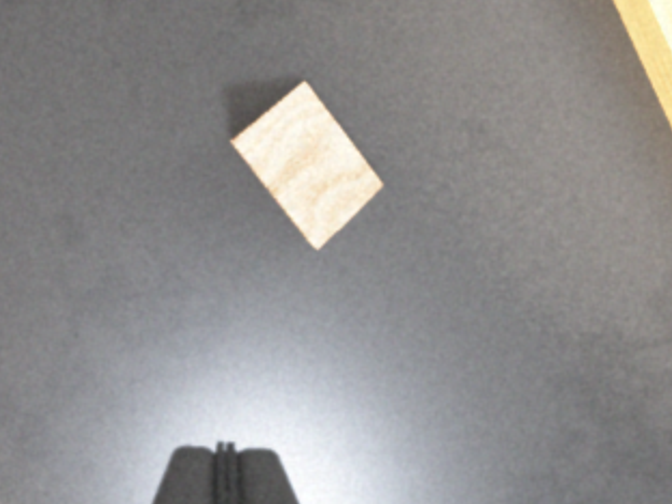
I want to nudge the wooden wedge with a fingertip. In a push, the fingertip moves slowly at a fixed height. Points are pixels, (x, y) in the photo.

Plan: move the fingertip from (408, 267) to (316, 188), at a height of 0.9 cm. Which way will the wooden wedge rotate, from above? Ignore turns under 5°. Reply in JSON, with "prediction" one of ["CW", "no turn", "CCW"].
{"prediction": "no turn"}
